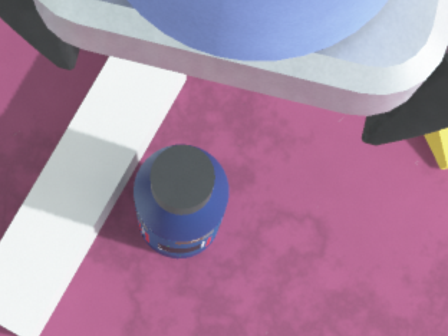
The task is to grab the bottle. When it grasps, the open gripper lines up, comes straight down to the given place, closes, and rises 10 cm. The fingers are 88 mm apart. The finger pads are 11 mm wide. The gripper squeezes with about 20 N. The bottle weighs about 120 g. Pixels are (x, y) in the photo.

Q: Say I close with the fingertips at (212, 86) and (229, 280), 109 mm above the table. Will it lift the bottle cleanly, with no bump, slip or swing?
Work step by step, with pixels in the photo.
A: Way in: clear.
The fingers overlap it by 18 mm from their tips.
They only catch its edge, so the first finger pushes it aside.
Answer: No
